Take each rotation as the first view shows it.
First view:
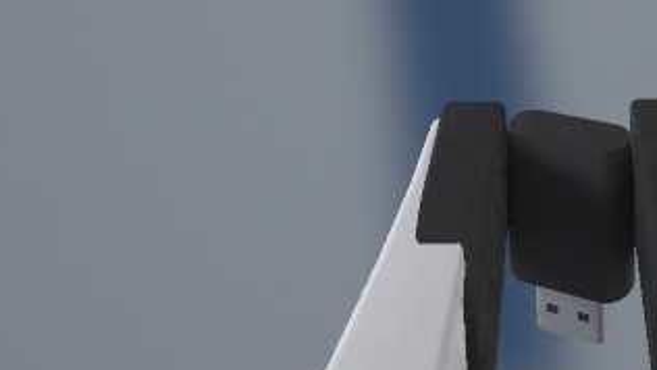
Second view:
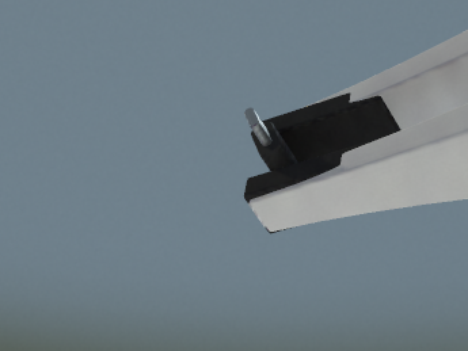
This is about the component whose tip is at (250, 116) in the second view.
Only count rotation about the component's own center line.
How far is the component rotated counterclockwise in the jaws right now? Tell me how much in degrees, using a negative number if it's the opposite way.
-23
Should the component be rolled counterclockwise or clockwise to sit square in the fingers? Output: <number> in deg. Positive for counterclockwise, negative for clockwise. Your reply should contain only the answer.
+23
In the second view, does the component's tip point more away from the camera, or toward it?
Toward
